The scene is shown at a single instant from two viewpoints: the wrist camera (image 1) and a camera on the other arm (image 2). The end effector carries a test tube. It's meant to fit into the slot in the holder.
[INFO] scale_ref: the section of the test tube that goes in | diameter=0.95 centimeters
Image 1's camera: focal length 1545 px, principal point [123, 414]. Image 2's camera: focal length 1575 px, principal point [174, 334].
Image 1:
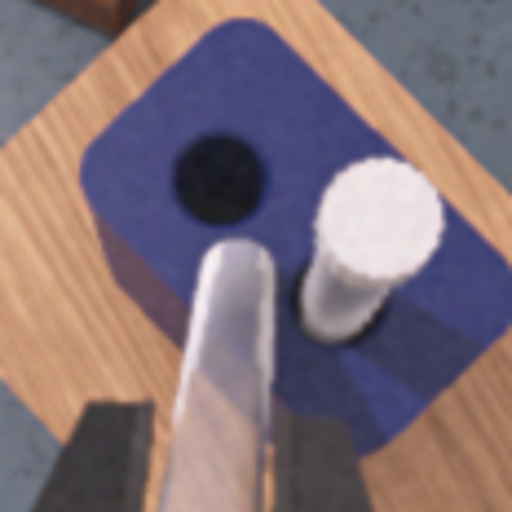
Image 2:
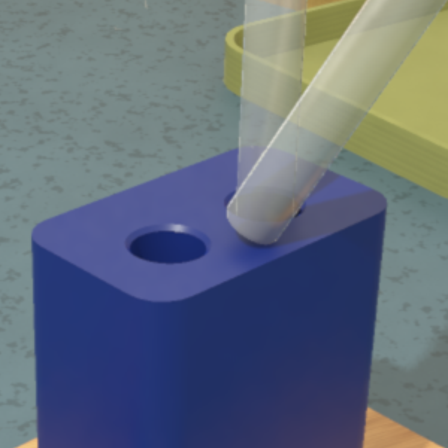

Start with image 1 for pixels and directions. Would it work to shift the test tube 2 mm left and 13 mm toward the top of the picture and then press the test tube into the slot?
No. Tilt the test tube's top 3.4° right and 28.4° toward the top of the picture, pivoting on its lower end. Then make that move, and slide it straight in.
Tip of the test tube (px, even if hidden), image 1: [238, 272]
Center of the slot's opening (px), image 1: [220, 178]
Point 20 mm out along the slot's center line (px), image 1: [222, 138]
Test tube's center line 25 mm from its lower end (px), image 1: [230, 342]
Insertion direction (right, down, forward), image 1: [0.05, 0.09, 0.99]
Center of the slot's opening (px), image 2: [168, 243]
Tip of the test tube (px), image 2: [250, 226]
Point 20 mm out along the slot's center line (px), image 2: [170, 125]
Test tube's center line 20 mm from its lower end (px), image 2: [318, 127]
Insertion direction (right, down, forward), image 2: [-0.02, 0.86, 0.51]
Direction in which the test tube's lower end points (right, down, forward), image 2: [-0.49, 0.72, 0.49]
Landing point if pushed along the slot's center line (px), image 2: [249, 238]
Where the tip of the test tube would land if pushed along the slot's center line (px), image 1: [238, 275]
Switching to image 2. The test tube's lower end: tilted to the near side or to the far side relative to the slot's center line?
Far side
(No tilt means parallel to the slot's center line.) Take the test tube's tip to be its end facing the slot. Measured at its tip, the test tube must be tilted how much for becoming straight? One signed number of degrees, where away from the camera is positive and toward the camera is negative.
-2.9°
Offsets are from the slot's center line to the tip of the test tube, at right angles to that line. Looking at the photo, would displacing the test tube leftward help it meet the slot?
Yes
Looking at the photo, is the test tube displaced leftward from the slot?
No
